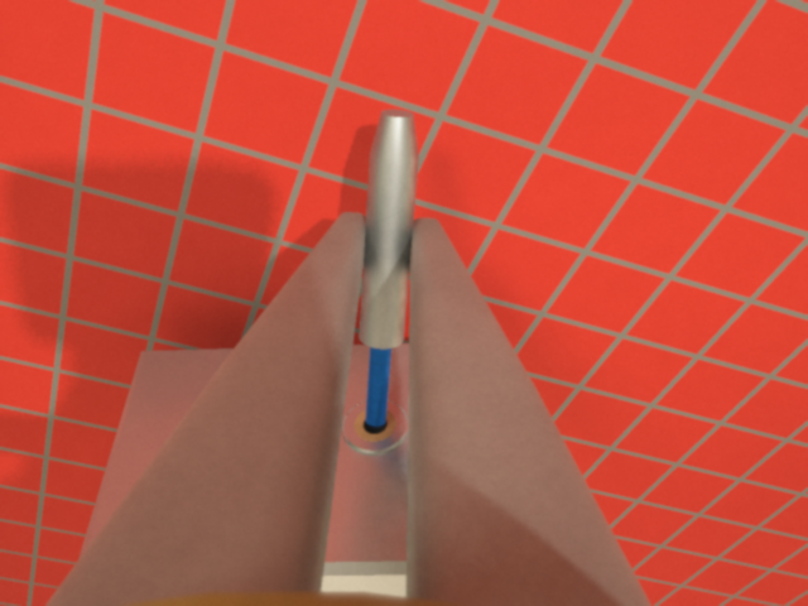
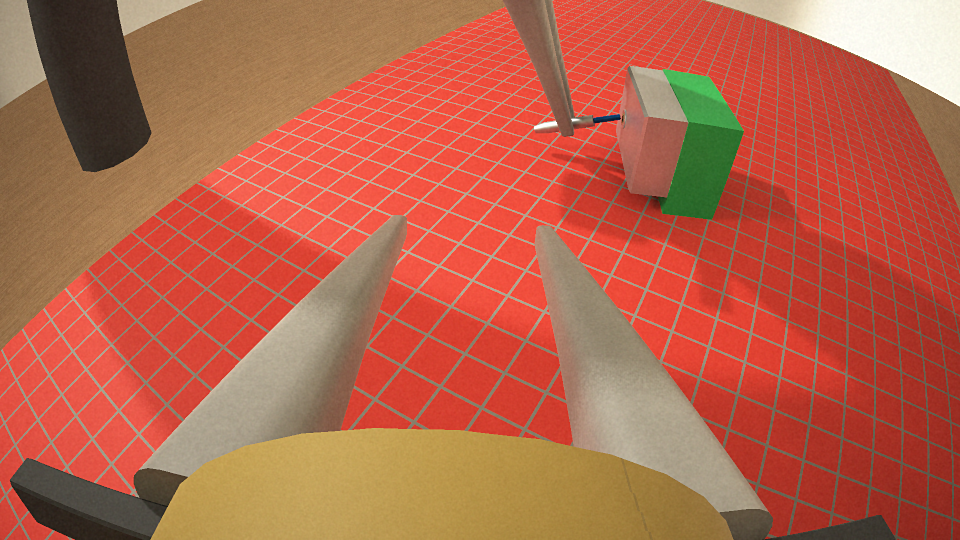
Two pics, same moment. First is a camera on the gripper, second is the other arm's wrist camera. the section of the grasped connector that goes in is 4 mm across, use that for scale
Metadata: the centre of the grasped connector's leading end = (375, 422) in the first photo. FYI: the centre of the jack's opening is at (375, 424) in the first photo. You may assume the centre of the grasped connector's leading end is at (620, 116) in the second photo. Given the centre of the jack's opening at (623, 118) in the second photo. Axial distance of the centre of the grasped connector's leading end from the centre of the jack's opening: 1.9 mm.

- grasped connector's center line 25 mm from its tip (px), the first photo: (384, 302)
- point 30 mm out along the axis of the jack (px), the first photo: (358, 316)
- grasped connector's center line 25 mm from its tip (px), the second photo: (583, 122)
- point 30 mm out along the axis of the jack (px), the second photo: (577, 113)
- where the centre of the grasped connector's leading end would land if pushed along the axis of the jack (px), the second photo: (623, 117)
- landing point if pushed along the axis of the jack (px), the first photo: (376, 428)

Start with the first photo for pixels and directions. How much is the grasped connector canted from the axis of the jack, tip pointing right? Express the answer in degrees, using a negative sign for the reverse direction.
-11

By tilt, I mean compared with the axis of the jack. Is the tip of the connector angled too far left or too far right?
Too far left

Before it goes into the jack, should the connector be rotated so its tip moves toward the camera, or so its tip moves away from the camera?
It should be rotated so its tip moves away from the camera.

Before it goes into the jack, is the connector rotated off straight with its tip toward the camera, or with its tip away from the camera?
It's rotated with its tip toward the camera.

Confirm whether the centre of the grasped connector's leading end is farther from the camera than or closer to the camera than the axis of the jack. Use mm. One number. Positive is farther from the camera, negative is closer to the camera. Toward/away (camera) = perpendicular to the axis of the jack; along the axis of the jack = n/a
-1.0

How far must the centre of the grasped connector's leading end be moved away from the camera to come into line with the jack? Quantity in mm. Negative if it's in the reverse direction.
1.0
